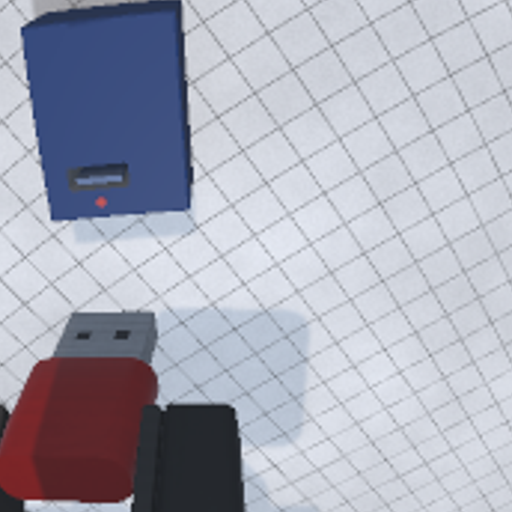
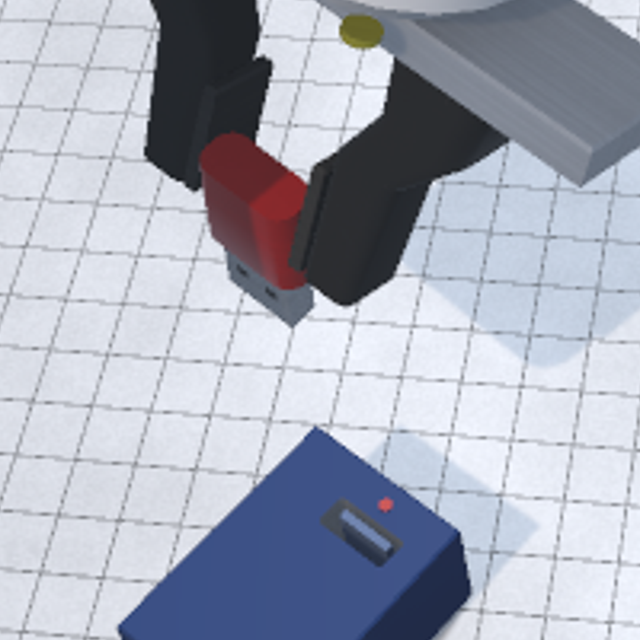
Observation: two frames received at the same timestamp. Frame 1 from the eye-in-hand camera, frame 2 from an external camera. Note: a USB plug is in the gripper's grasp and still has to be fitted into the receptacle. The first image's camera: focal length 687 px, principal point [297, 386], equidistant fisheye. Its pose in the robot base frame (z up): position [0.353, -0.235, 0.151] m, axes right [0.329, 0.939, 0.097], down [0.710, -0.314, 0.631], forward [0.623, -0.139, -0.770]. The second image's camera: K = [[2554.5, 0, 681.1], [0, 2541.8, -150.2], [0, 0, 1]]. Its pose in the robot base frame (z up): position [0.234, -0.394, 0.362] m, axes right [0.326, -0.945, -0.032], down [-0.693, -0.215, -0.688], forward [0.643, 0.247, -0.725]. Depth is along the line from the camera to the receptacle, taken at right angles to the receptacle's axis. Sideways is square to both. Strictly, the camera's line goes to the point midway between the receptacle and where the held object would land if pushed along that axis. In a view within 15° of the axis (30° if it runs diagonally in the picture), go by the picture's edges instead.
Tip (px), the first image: [114, 324]
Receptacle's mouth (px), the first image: [98, 177]
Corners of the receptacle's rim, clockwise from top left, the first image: [65, 168], [127, 162], [130, 186], [69, 192]
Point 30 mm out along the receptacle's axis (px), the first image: [70, 245]
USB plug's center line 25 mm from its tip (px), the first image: [69, 452]
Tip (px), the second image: [272, 293]
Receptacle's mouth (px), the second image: [361, 532]
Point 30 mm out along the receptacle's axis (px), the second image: [334, 426]
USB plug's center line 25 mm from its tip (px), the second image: [257, 193]
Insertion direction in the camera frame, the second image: [0.03, 0.69, 0.72]
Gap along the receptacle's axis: 51.5 mm
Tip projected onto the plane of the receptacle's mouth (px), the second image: [323, 485]
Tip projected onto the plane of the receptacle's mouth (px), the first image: [147, 183]
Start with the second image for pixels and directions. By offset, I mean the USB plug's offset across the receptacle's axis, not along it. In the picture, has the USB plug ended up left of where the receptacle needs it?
Yes
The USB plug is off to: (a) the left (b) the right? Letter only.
a
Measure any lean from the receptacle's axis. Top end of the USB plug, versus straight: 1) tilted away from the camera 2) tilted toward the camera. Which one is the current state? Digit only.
2
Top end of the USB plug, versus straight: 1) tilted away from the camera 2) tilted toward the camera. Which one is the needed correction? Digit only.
1
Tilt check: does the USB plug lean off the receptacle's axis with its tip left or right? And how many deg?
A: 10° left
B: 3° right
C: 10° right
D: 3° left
D
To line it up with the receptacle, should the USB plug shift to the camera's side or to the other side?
the camera's side
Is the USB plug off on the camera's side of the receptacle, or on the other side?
the other side
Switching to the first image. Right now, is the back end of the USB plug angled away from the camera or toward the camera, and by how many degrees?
Away from the camera, 3 degrees
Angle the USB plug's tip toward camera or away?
away
